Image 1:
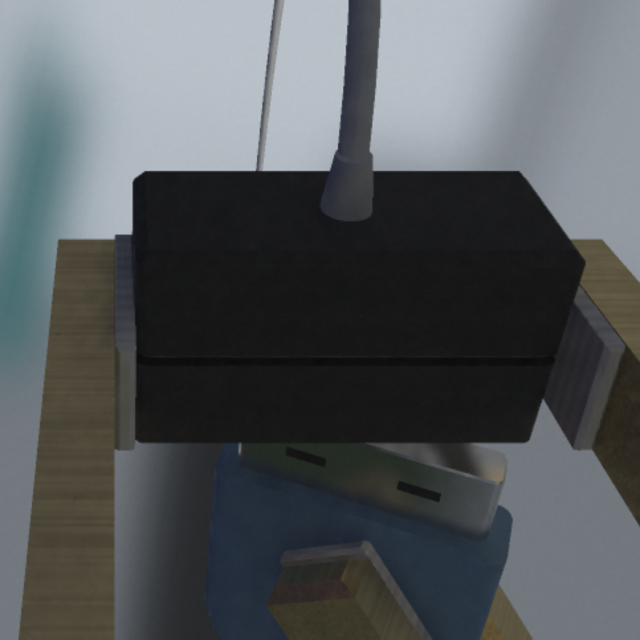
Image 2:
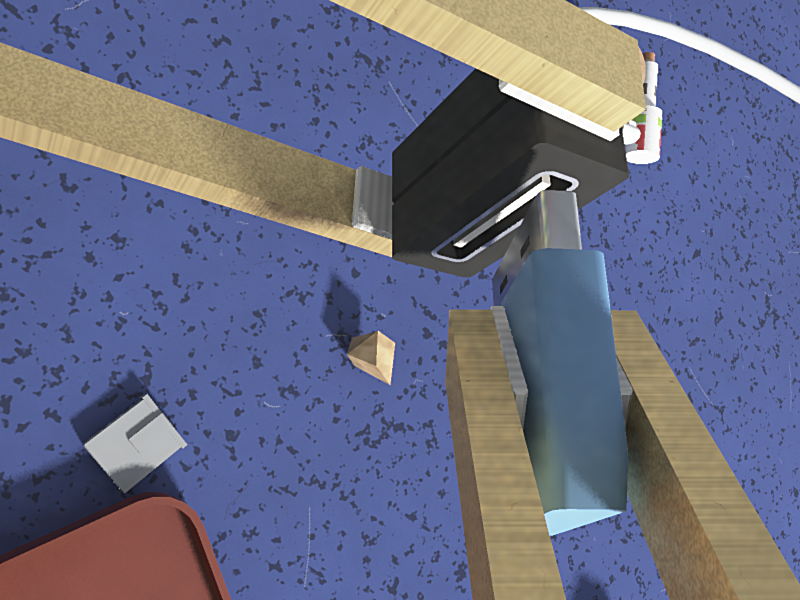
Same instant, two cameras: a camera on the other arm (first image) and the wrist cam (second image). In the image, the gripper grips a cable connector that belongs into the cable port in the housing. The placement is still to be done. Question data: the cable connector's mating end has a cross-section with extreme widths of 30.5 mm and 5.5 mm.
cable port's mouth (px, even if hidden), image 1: (318, 387)
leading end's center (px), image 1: (371, 430)
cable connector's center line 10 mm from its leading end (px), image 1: (360, 489)
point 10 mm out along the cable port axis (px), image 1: (309, 450)
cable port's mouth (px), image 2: (498, 221)
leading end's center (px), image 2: (529, 240)
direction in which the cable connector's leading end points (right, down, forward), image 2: [0.00, -0.92, 0.39]
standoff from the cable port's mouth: 7 mm
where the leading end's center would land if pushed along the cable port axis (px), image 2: (526, 203)
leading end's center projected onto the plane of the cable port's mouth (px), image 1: (380, 386)
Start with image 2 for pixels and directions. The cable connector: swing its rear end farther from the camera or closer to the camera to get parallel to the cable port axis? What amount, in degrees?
0 deg
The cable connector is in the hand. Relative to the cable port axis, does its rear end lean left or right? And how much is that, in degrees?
0 deg
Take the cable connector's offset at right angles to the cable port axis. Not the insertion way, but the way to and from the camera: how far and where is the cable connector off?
5 mm too close to the camera
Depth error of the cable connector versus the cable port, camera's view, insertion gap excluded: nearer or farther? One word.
nearer
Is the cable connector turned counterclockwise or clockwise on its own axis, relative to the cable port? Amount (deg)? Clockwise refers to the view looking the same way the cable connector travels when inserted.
24 deg counterclockwise
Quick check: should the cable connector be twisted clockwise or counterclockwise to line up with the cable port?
clockwise
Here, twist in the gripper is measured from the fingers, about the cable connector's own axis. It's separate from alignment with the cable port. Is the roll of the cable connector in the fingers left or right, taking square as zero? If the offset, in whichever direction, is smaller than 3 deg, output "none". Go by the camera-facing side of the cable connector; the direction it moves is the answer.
right
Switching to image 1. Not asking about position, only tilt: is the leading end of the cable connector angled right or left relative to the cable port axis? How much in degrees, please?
0 deg
